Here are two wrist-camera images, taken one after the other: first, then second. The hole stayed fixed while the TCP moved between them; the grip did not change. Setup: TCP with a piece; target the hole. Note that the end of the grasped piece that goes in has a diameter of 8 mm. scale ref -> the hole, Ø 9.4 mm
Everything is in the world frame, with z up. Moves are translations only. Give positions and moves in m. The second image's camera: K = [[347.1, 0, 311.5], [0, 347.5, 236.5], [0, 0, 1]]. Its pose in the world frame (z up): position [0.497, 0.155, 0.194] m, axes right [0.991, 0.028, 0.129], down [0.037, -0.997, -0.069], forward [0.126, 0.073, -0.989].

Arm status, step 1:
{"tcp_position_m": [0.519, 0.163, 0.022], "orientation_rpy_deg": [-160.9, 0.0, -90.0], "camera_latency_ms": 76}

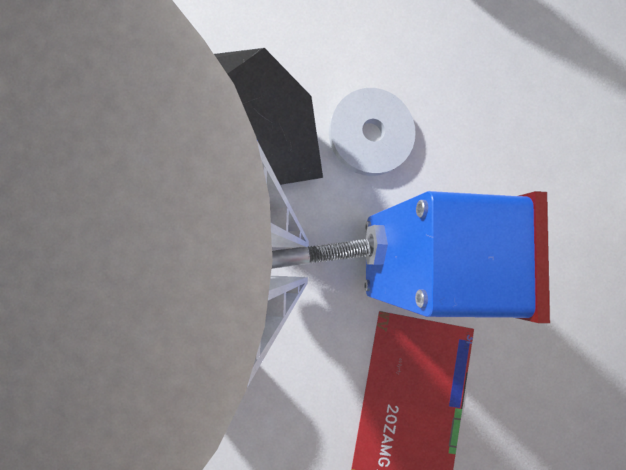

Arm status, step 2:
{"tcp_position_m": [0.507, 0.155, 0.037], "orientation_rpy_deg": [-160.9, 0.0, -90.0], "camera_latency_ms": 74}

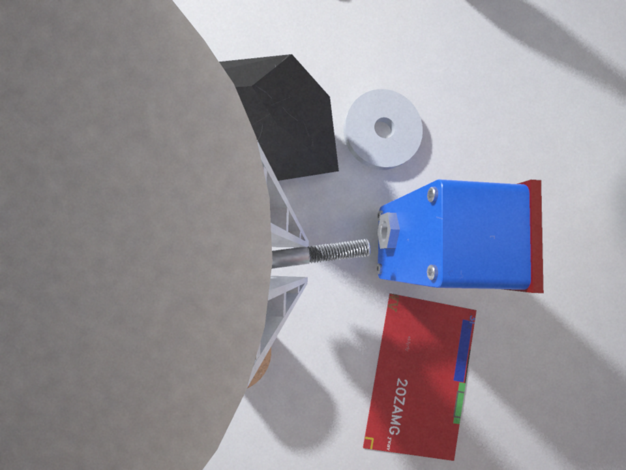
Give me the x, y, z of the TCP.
[0.507, 0.155, 0.037]
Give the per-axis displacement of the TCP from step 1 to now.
[-0.012, -0.008, 0.015]
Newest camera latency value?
74 ms
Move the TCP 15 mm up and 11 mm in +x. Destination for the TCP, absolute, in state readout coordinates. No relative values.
[0.518, 0.155, 0.052]
